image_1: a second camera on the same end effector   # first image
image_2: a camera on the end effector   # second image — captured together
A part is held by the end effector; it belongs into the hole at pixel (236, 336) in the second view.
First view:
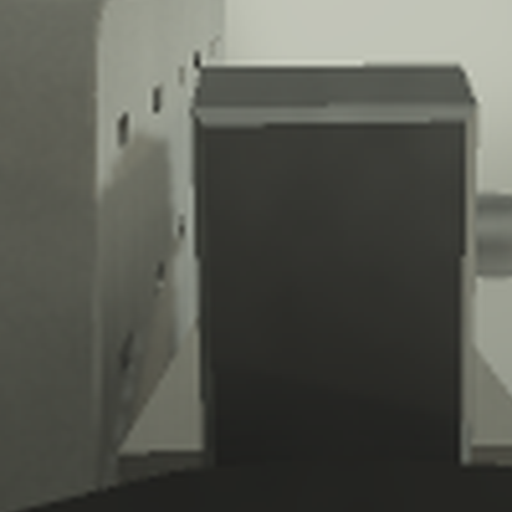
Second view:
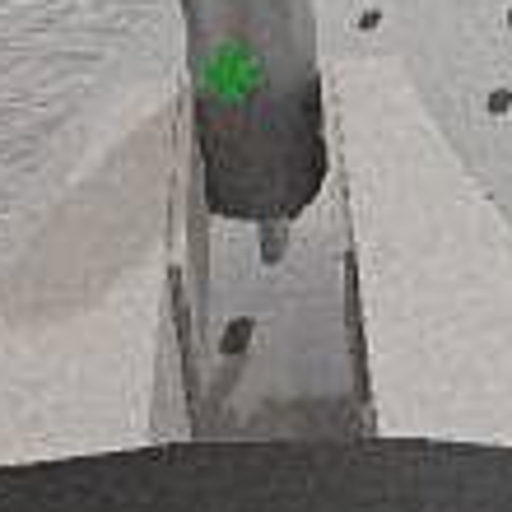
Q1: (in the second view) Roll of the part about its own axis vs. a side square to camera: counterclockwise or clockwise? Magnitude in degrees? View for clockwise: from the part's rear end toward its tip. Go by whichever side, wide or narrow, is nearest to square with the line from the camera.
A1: Unclear from this view: probably between 41° clockwise and 7° clockwise. A closer look or another angle would help.
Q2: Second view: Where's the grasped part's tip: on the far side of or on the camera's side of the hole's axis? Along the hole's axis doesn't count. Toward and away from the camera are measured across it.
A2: far side
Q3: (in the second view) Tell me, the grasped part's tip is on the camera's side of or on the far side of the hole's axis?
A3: far side
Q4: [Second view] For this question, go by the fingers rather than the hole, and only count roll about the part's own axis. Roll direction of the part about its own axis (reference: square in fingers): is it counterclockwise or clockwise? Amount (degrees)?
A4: Hard to tell from this view: probably between 37° clockwise and 4° clockwise. I'd look again from closer, or from another side.
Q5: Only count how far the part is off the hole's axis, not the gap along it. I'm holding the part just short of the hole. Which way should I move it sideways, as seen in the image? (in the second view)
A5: Left.
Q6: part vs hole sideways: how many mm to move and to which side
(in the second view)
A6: 4 mm, left
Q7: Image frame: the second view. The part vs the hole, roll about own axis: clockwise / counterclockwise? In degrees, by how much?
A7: Hard to tell from this view: probably between 10° clockwise and 24° counterclockwise. I'd look again from closer, or from another side.
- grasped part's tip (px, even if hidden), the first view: (230, 238)
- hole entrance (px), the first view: (182, 227)
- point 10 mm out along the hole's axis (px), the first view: (269, 225)
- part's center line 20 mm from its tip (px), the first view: (397, 236)
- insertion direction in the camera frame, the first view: [-1.00, 0.01, 0.00]
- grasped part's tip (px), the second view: (276, 249)
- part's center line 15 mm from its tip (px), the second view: (258, 89)
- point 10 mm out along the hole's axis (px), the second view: (222, 232)
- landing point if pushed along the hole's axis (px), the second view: (282, 300)
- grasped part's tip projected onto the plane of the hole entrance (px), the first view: (187, 239)
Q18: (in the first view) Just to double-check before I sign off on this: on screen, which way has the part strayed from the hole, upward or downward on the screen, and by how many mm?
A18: Downward, 1 mm
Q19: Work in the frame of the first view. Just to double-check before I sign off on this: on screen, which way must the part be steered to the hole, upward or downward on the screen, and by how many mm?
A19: Upward, 1 mm
